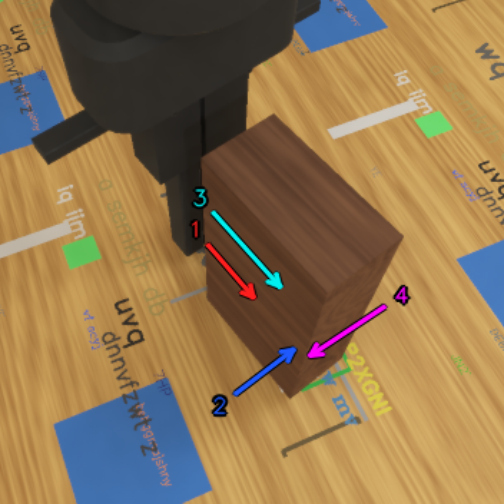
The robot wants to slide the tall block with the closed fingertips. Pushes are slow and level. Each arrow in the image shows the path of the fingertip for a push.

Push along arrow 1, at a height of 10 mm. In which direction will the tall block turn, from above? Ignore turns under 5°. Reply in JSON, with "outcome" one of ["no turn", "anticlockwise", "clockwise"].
{"outcome": "no turn"}
